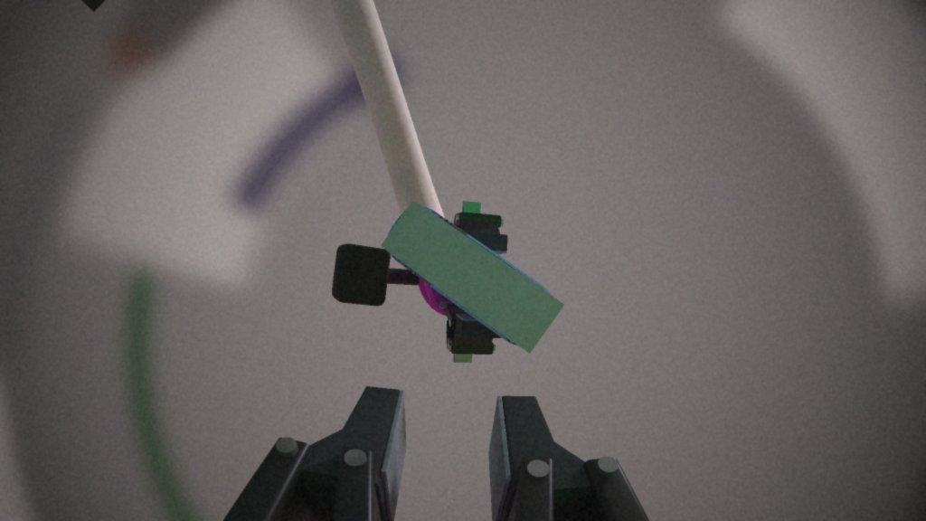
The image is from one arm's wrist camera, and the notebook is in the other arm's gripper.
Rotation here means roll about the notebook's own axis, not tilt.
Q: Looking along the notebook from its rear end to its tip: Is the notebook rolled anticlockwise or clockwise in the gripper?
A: Anticlockwise

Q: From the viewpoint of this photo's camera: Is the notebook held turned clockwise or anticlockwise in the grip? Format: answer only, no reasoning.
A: Clockwise

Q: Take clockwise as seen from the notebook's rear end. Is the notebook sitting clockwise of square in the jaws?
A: No

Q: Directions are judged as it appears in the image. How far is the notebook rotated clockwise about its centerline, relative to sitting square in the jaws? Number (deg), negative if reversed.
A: 32
